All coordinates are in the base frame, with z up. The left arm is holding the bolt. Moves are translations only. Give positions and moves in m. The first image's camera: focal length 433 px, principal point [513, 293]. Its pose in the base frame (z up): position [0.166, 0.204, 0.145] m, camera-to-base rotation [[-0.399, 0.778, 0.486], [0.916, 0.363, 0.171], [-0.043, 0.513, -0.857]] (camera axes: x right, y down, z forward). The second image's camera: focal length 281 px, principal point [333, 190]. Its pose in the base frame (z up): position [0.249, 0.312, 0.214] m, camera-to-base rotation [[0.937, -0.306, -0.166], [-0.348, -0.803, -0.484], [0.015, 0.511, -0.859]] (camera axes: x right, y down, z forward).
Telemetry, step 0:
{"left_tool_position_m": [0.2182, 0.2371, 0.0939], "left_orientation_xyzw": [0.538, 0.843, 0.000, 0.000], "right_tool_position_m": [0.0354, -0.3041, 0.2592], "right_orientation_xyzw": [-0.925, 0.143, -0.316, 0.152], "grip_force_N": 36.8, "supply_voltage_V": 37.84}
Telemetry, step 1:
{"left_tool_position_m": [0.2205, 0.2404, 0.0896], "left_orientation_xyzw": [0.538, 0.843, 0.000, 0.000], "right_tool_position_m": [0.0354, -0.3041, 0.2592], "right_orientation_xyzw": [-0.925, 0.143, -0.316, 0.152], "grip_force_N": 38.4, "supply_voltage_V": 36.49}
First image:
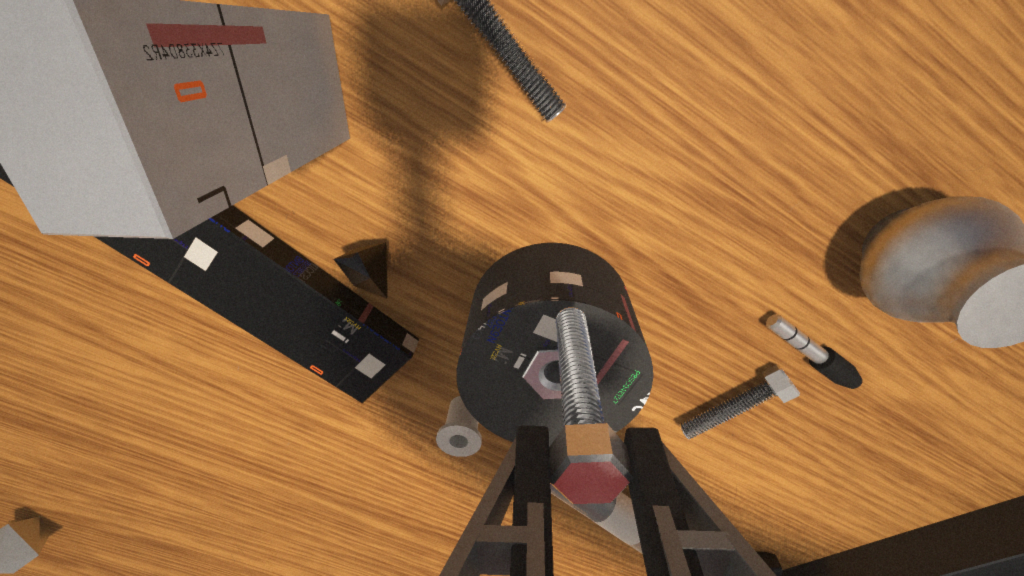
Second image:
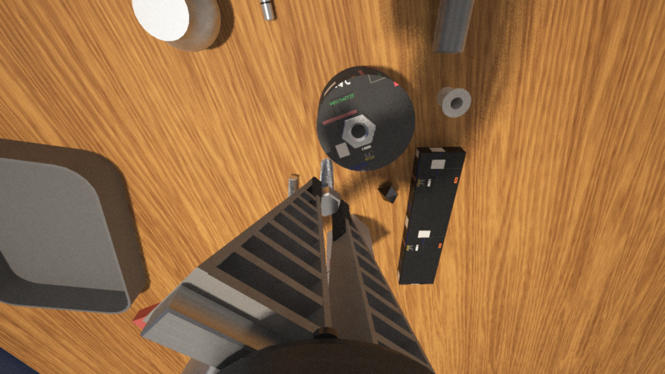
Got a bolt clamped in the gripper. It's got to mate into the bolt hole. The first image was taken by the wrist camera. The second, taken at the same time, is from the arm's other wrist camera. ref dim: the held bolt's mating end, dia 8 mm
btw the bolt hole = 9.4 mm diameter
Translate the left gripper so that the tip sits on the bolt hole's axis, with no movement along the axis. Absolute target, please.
[0.2457, 0.2501, 0.0896]
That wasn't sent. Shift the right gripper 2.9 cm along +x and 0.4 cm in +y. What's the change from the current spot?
[0.0290, 0.0040, 0.0000]
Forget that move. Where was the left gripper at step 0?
[0.2182, 0.2371, 0.0939]
